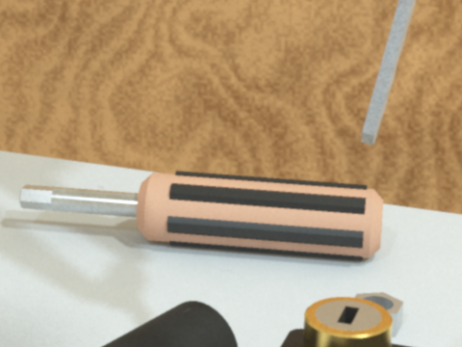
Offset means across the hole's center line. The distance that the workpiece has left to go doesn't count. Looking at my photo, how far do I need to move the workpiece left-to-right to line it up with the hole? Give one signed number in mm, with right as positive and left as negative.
-2 mm

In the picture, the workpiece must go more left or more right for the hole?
More left

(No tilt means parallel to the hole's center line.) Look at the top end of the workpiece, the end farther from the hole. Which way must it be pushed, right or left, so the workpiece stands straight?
Left

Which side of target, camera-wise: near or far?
Near.

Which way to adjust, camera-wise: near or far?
Far.

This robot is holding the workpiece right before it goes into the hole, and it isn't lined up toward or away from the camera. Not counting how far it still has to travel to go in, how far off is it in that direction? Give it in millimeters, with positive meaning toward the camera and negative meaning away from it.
+2 mm

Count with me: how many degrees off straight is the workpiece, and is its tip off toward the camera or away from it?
6 degrees, away from the camera.

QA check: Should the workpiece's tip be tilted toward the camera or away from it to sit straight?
The tip should be tilted 6° toward the camera.

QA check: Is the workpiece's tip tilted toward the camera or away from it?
The tip is tilted 6° away from the camera.
